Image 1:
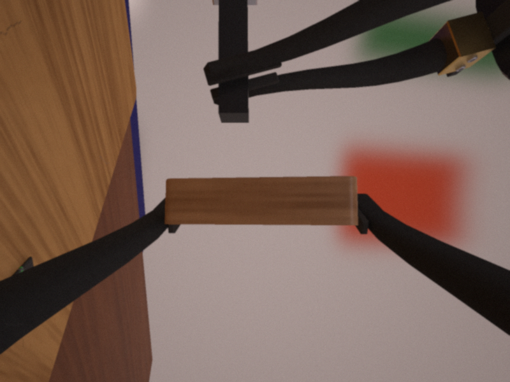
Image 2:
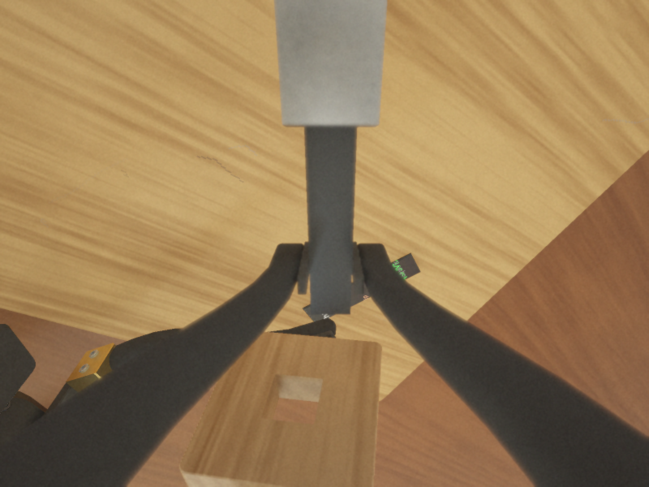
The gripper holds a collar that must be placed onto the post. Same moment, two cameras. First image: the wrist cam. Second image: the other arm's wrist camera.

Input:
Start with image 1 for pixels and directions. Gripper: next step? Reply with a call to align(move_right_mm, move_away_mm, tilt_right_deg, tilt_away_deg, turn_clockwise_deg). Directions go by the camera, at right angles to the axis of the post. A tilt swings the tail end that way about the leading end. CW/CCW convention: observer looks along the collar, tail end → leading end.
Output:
align(-11.2, 10.9, 1, -2, 9)
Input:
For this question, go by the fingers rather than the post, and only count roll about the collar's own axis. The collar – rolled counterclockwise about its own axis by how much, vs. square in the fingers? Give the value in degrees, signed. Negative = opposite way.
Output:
6
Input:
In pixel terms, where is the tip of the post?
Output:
[234, 118]
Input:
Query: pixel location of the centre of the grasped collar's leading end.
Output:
[267, 186]
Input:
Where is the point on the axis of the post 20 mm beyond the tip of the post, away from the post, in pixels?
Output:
[234, 171]
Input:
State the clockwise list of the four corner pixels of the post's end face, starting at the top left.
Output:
[218, 113], [248, 112], [248, 122], [221, 122]
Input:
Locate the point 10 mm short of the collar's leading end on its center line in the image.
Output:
[267, 217]
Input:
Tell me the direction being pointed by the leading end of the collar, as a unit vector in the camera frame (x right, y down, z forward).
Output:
[0.00, -1.00, 0.08]
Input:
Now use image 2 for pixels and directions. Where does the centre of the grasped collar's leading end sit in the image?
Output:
[293, 397]
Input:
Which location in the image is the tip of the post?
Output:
[330, 301]
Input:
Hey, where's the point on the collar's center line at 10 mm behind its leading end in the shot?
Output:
[296, 418]
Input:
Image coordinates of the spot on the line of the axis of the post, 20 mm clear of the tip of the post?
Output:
[330, 351]
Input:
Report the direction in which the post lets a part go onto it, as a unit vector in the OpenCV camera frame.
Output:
[0.00, -0.84, -0.55]
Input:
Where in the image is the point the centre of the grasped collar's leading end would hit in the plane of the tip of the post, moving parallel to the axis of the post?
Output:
[288, 330]
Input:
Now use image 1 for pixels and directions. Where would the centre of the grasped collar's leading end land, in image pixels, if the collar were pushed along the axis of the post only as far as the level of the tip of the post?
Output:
[266, 106]
